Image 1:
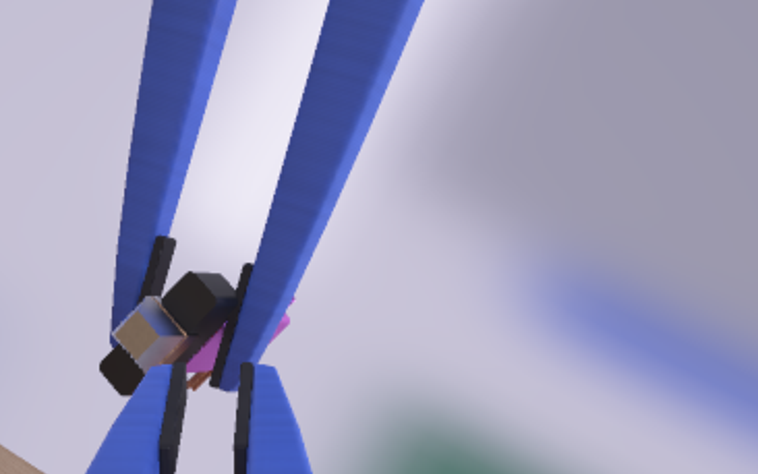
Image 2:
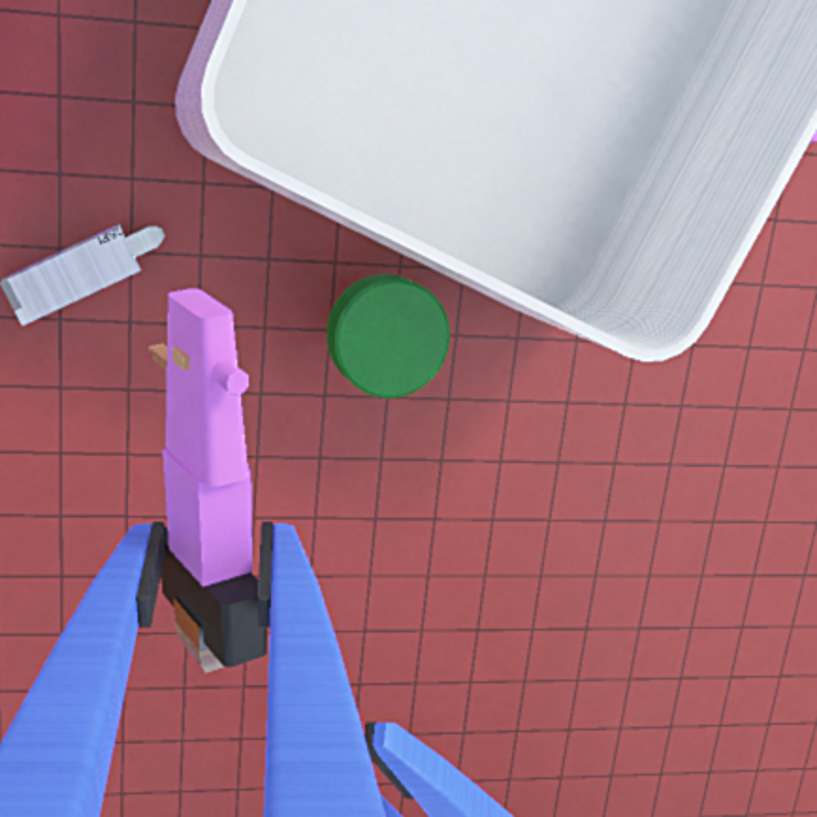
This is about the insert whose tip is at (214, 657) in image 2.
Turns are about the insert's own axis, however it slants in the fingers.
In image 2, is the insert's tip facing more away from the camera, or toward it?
away

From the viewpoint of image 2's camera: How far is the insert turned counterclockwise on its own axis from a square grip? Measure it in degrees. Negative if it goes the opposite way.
30

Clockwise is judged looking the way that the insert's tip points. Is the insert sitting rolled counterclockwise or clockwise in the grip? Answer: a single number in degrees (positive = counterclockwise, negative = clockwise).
30

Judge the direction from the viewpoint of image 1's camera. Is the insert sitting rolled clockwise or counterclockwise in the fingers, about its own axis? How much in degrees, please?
clockwise, 30°

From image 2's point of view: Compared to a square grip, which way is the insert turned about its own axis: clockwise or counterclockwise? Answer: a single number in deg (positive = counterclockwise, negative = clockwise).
30

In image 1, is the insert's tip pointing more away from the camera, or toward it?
toward
